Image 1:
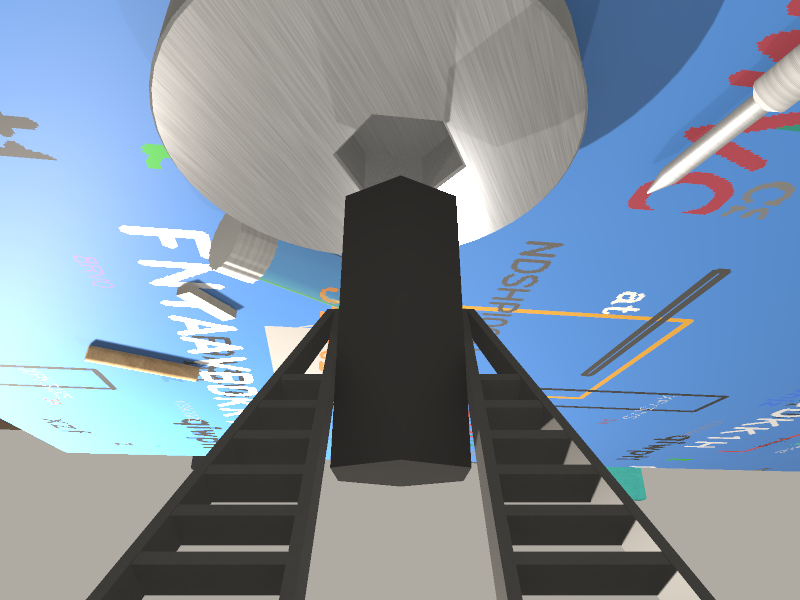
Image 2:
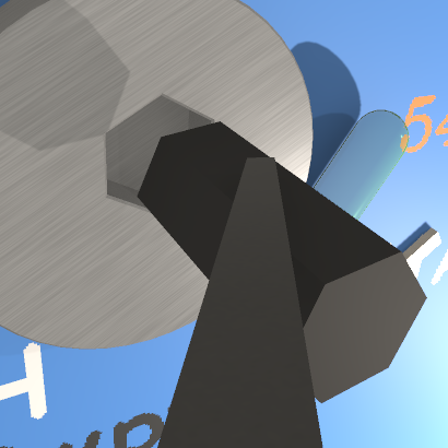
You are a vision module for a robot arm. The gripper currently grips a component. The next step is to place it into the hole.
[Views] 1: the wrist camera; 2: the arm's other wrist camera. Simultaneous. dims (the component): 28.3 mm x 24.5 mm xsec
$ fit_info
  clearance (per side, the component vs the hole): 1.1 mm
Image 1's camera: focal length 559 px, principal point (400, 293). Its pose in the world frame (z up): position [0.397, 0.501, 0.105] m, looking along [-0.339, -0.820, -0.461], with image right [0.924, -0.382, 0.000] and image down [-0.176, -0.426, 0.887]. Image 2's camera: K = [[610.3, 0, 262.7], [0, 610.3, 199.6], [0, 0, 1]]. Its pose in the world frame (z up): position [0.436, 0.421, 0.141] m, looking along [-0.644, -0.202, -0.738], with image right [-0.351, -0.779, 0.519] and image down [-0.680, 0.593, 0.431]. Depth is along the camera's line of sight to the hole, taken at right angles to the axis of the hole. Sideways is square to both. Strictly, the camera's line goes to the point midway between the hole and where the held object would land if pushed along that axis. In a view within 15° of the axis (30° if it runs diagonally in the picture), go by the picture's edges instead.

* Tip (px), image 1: (400, 214)
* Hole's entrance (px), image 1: (400, 160)
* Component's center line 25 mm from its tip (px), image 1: (400, 311)
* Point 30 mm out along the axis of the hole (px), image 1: (400, 268)
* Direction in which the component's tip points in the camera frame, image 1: [0.00, -0.89, 0.46]
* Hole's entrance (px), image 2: (161, 157)
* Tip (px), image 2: (195, 178)
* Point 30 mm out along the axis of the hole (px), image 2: (219, 213)
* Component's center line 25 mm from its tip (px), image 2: (251, 230)
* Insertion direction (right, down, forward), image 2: [-0.52, -0.43, 0.74]
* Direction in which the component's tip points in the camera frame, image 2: [-0.52, -0.43, 0.74]
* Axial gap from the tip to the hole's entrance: 14.2 mm
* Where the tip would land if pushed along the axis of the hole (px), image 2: (170, 154)
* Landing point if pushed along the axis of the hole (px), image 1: (400, 167)
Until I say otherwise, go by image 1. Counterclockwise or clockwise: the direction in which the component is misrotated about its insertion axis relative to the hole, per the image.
clockwise
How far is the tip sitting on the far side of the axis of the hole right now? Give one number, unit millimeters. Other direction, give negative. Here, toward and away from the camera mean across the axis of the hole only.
2.4
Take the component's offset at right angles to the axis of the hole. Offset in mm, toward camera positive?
-2.4 mm
